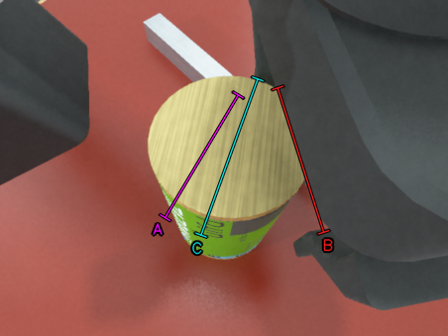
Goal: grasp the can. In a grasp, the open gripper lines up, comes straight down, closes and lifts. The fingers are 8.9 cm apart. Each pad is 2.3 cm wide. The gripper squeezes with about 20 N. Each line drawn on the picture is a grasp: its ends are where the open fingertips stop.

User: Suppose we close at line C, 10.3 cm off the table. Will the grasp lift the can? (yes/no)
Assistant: yes
